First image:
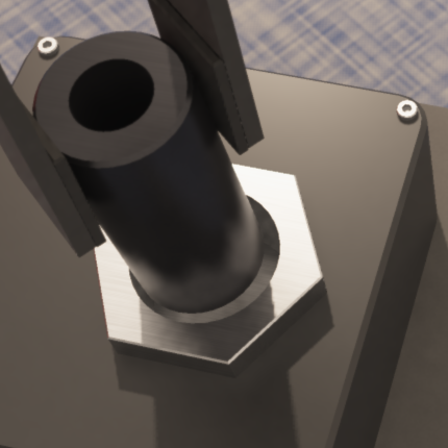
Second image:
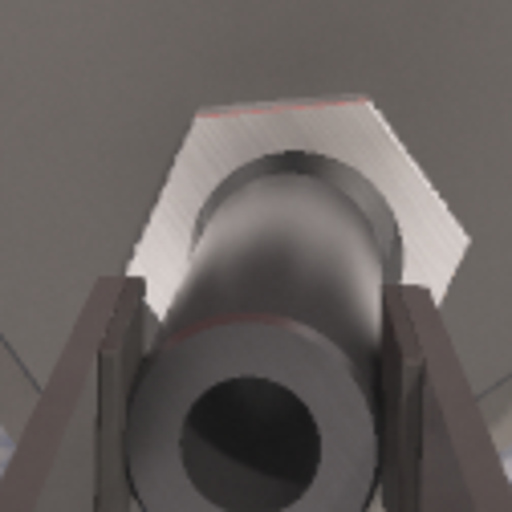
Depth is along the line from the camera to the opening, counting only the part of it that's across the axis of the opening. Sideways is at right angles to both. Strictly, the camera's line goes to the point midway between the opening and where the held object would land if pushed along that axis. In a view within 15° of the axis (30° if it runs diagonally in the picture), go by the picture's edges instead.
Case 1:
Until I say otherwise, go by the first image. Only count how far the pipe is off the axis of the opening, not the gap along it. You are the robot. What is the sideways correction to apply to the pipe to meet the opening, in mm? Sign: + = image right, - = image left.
+0.9 mm
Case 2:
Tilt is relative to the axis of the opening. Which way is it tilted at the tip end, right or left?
right
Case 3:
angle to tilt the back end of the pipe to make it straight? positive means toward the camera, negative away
-2°
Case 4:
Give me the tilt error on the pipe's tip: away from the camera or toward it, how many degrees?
Away from the camera, 2°
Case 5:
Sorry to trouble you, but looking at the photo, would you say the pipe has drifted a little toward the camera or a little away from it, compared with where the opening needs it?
toward
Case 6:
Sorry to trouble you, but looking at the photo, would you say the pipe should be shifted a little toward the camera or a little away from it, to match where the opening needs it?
away
